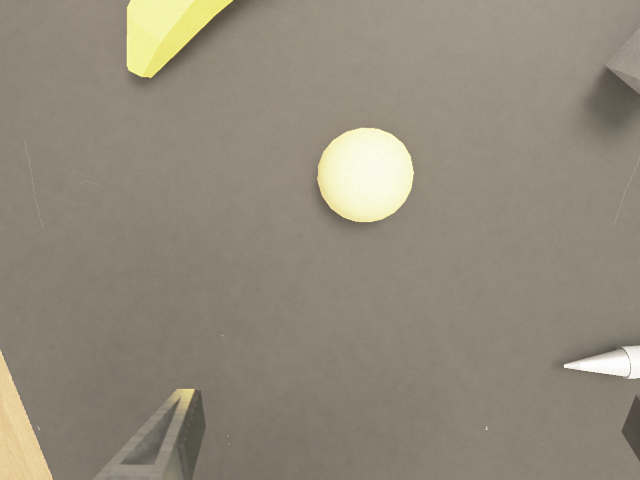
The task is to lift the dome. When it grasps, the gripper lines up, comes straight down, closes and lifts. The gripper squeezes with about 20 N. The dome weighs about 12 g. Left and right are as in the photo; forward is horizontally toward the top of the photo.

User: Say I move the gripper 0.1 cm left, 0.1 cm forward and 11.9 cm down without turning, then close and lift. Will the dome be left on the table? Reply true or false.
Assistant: true

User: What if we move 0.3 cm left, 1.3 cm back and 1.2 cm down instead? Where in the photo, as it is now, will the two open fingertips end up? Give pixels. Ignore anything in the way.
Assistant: [205, 406] and [574, 411]

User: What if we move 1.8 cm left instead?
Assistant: [121, 406] and [543, 411]

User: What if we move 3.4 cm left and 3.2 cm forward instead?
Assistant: [11, 287] and [496, 291]

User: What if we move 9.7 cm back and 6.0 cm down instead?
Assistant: [260, 466] and [485, 469]

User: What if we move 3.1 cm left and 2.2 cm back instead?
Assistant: [86, 472] and [471, 477]
